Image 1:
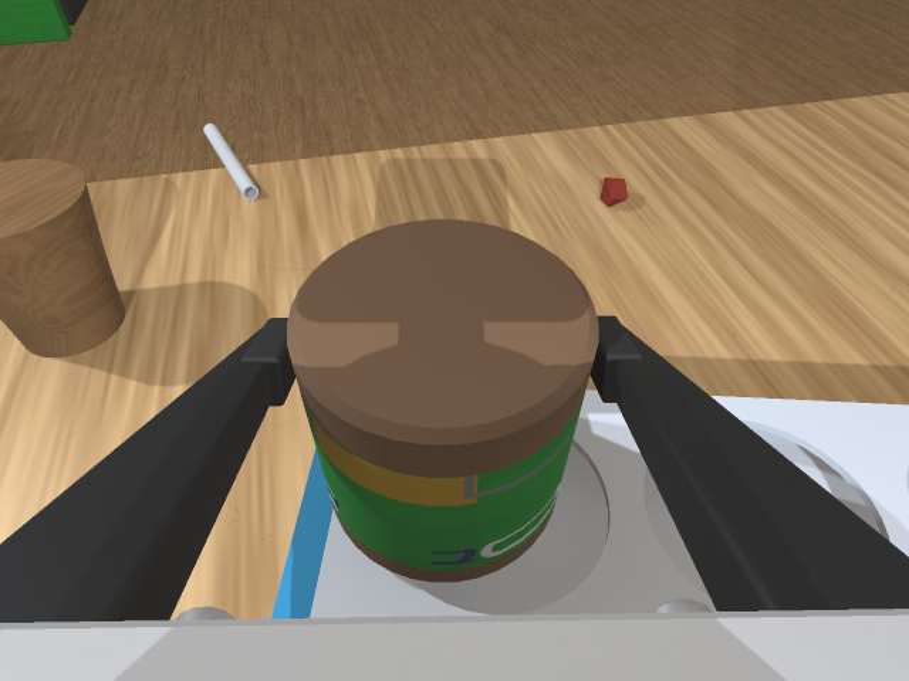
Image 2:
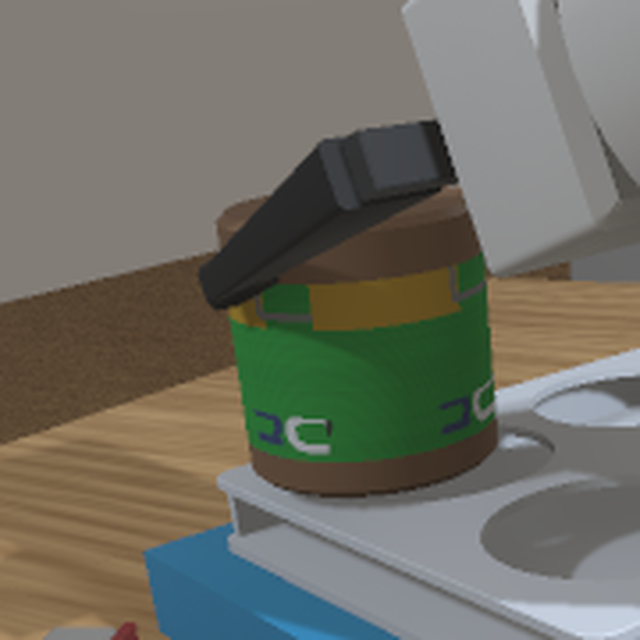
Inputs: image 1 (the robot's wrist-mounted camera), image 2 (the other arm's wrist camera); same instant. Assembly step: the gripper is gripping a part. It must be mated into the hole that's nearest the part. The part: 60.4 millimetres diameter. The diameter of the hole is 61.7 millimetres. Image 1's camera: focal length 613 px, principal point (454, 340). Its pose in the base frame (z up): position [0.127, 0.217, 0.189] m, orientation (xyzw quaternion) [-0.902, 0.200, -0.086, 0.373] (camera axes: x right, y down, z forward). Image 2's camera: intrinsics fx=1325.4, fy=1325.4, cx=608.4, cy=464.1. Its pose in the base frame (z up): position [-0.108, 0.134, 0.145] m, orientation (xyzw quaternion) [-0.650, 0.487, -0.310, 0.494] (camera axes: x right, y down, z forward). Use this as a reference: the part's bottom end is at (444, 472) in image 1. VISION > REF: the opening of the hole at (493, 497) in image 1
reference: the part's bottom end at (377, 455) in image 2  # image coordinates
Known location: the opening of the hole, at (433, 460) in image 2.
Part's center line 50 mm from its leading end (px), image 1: (443, 349)
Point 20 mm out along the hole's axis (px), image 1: (497, 454)
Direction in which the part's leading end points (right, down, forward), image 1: [-0.01, 0.68, 0.74]
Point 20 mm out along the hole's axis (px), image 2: (424, 384)
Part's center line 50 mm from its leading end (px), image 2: (354, 255)
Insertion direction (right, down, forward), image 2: [0.08, 0.94, 0.32]
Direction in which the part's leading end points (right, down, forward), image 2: [0.05, 0.94, 0.35]
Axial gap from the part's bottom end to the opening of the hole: 4.3 mm
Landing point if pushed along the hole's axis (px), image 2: (379, 471)
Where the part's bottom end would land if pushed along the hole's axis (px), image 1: (444, 481)
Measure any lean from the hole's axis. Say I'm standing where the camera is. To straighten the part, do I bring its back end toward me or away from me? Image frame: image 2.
Away
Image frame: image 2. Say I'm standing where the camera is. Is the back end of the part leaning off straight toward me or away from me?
Toward
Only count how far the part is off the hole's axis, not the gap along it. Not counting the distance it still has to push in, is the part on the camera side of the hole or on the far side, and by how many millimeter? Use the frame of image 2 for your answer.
On the camera side, 3.6 mm.
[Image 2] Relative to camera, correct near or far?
Far
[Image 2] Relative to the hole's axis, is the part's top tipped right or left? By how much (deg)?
Right, 1.5°
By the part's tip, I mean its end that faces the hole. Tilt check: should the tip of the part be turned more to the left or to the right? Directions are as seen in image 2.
right
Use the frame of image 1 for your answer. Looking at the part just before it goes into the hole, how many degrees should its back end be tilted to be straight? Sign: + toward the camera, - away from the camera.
-2.5°
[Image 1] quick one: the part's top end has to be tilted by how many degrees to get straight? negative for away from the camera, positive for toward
-2.5°
